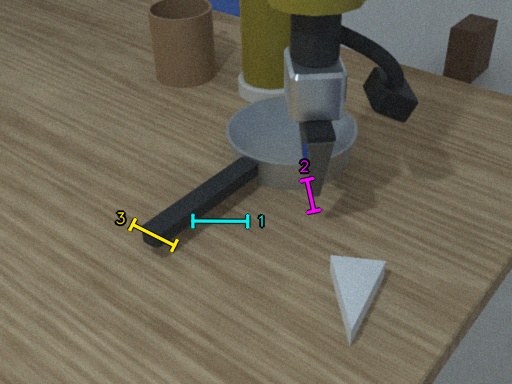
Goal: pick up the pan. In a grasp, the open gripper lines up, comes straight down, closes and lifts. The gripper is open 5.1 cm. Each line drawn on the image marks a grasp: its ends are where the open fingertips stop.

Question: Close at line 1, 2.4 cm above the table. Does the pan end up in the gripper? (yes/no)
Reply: no
